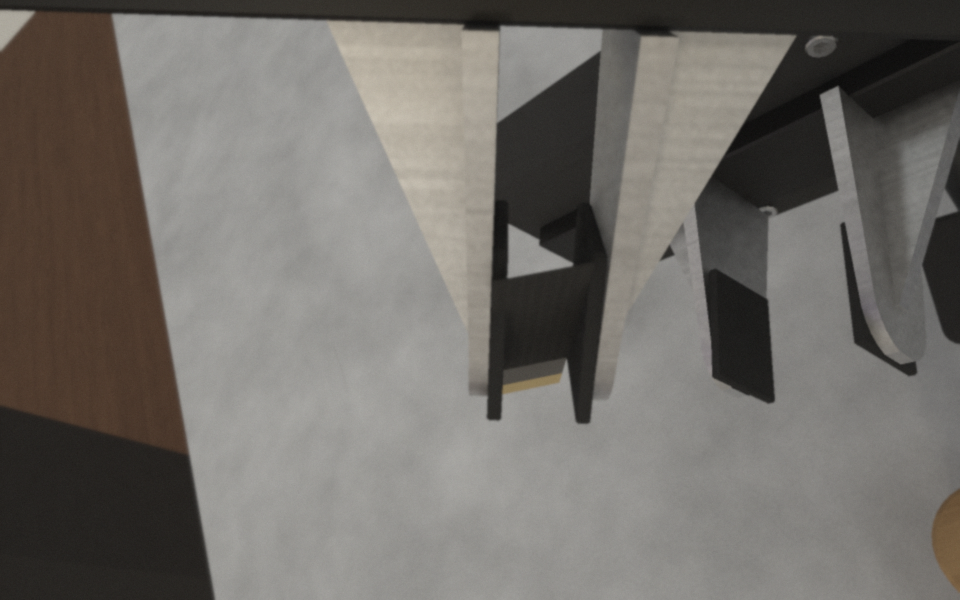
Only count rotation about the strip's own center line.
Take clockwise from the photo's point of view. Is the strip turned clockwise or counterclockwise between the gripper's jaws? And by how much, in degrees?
counterclockwise, 14 degrees

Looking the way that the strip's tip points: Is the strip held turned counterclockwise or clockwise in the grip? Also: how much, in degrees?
counterclockwise, 14 degrees

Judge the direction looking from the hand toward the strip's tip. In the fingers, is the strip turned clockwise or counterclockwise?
counterclockwise
